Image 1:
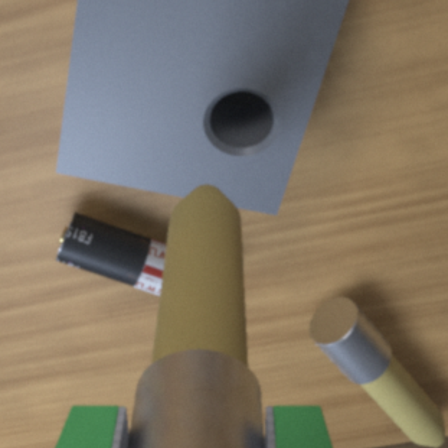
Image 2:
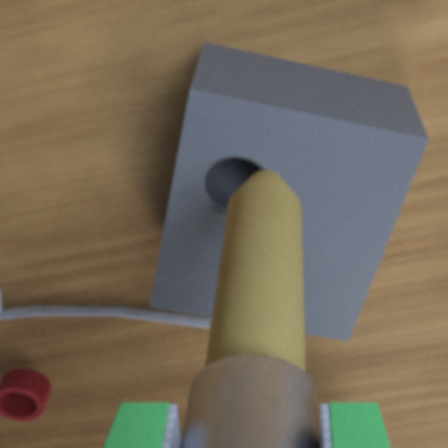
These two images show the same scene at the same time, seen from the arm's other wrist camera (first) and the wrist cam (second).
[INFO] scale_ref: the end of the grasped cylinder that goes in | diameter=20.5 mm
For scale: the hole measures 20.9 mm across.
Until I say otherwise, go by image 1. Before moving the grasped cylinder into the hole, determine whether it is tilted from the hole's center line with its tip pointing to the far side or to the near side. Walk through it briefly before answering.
If it were straight, the grasped cylinder would be seen about 36° from end-on
It's seen about 34° from end-on
Its rear end leans 36 - 34 = 2° to the near side, so its tip points to the far side
Answer: Far side

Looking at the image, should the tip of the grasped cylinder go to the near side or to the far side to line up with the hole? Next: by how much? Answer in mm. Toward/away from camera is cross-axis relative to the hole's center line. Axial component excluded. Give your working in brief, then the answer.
Image 1: tip at (206, 198), hole at (241, 123)
Image 2: tip at (266, 184), hole at (235, 187)
Let g be the gap along the axis, d the offset away from image 1's camera, and s the offset to the right in image 1
s ≈ -10.7 mm
In image 1 it looks 22.4 mm out along the axis: 0.48 g + 0.88 d + 0.05 s = 22.4
In image 2 it looks -1.9 mm out along the axis: 0.58 g - 0.81 d + 0.1 s = -1.9
Solving: g = 19.8 mm, d = 15.2 mm
Answer: Near side, 15.2 mm

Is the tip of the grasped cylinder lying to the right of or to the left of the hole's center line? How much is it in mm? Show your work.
Tip at (206, 198), hole at (241, 123)
Gap along the axis ≈ 19.9 mm
Pushed straight in, it lands at (208, 163)
Its miss has a component of 32.7 px left
Scale that way ≈ 3.05 px/mm
Offset = 32.7 / 3.05 = 10.7 mm
Answer: Left, 10.7 mm
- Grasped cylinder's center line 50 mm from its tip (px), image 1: (201, 321)
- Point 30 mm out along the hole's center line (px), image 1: (243, 174)
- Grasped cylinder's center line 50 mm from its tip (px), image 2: (258, 318)
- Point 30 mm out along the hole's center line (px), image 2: (228, 247)
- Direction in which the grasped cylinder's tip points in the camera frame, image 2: [0.01, -0.48, 0.88]
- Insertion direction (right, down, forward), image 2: [0.00, -0.46, 0.89]
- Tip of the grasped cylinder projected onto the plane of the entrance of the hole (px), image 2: (267, 148)

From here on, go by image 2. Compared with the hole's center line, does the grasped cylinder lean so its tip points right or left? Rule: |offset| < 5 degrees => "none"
none
